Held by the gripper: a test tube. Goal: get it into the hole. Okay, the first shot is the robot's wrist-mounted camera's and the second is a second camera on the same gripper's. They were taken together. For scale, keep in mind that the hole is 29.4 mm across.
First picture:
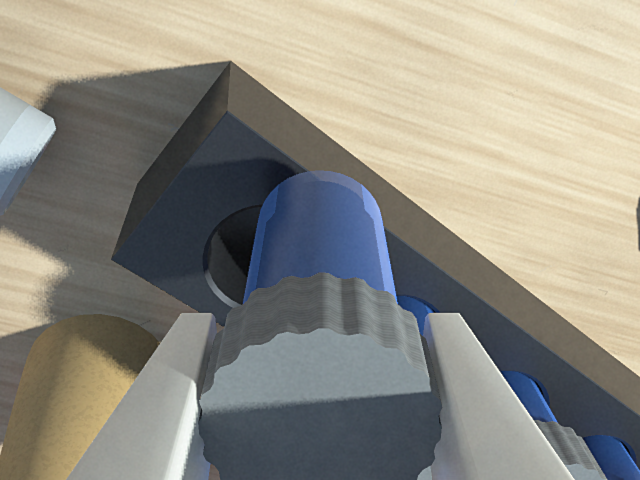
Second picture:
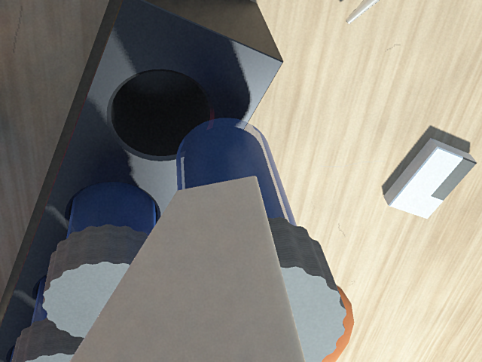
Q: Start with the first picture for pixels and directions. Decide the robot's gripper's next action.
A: Tilt the test tube's rear end 5° right, pivoting on its tip. Shift the test tube 13.5 mm left and 13.7 mm away from the camera. Then push it straight in.
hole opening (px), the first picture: (267, 262)
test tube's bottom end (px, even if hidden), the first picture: (320, 226)
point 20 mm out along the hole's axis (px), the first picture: (269, 306)
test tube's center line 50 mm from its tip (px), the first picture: (320, 363)
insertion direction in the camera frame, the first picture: [-0.10, -0.46, 0.88]
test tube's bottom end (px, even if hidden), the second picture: (223, 159)
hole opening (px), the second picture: (161, 118)
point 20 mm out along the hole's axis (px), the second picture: (162, 157)
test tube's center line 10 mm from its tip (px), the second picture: (227, 177)
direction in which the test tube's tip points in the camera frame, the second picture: [-0.12, -0.54, 0.83]
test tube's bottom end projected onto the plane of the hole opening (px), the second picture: (219, 137)
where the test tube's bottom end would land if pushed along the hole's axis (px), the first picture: (315, 205)
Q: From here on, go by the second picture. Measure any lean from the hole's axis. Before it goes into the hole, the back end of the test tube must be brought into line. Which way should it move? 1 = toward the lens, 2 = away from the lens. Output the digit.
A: 2
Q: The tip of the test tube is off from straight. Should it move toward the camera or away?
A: toward
